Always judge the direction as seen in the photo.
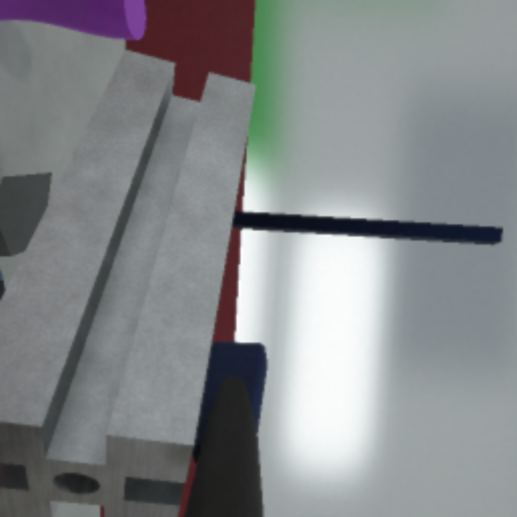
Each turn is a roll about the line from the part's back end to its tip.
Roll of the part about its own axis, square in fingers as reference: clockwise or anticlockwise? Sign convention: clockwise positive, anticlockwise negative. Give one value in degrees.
16
